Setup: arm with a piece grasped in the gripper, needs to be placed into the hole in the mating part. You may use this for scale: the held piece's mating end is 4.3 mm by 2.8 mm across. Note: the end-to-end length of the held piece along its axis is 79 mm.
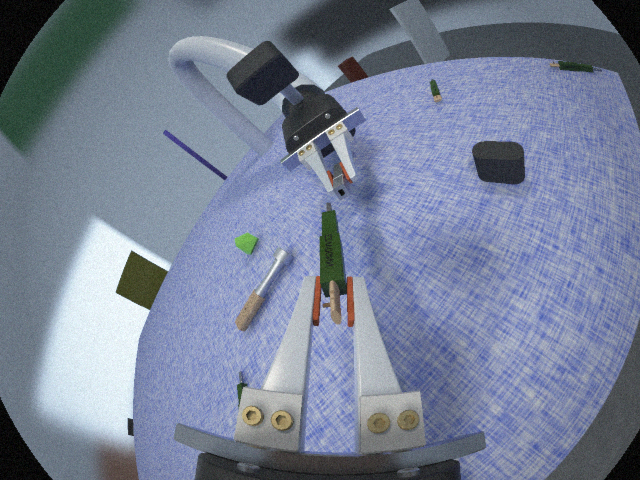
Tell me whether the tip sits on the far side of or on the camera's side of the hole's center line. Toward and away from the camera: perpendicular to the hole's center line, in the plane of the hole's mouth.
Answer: far side
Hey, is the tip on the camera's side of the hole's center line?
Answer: no
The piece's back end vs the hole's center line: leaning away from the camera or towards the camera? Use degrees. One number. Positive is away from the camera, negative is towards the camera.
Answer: 0
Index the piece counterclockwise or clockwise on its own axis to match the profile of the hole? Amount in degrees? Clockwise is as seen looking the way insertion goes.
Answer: Can't tell exactly from this view: somewhere between 7° counterclockwise and 46° counterclockwise. I'd look again from closer, or from another side.
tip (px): [328, 205]
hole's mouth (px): [341, 192]
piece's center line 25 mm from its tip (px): [330, 228]
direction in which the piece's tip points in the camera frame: [-0.03, -0.65, 0.76]
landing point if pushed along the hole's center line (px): [329, 198]
